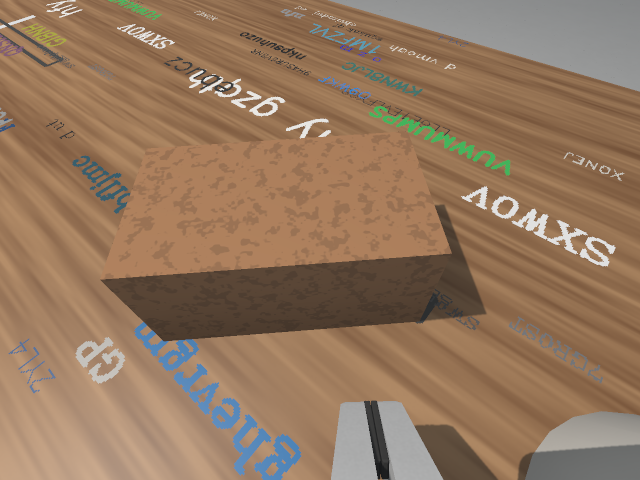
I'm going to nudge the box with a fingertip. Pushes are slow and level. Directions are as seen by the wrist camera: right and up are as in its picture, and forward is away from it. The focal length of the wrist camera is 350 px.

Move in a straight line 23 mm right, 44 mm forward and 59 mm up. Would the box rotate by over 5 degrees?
Yes

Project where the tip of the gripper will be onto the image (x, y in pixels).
[414, 192]

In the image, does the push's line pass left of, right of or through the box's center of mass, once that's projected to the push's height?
Right of it

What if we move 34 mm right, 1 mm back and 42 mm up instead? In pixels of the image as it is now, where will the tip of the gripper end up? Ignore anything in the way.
[511, 235]

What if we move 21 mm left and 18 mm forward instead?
[290, 379]

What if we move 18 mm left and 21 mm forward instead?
[302, 375]

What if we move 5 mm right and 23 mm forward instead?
[374, 372]

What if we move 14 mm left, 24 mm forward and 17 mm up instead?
[314, 317]

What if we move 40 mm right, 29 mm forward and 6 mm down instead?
[479, 385]
